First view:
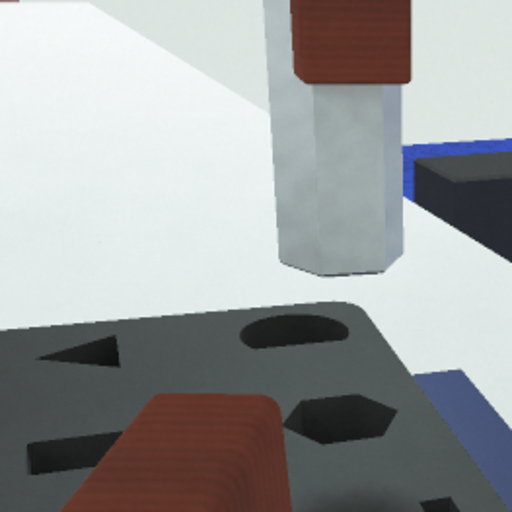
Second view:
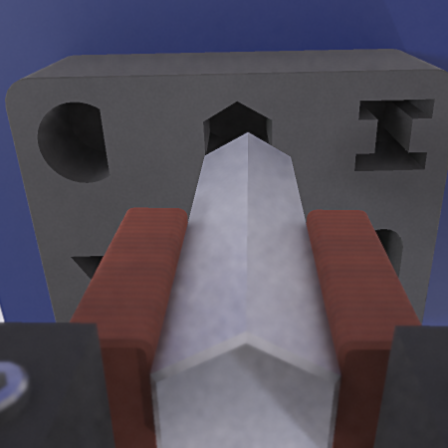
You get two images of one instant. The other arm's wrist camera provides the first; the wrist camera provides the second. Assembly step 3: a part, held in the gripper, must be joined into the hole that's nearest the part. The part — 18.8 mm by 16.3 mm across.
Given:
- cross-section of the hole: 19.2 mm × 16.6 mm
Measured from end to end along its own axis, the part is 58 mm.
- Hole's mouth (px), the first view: (340, 418)
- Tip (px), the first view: (342, 261)
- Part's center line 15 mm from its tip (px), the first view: (339, 161)
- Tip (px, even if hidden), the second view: (247, 178)
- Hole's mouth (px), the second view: (238, 140)
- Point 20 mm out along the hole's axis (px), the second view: (238, 169)
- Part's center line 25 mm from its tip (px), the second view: (246, 240)
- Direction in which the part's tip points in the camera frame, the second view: [-0.01, -0.43, 0.90]
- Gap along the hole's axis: 27 mm
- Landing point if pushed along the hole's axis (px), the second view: (245, 136)
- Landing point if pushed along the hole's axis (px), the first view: (347, 421)
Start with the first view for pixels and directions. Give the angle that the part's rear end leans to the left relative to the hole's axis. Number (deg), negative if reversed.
0
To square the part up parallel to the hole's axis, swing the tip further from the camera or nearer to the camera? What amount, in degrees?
Further, 1°
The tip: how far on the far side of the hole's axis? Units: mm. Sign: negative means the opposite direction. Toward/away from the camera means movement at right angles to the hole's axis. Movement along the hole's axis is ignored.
-2
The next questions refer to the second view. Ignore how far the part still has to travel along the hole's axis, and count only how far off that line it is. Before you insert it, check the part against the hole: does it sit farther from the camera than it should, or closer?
Closer
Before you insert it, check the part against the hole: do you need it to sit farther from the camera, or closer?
Farther
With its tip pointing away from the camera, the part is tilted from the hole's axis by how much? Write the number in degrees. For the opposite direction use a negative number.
0
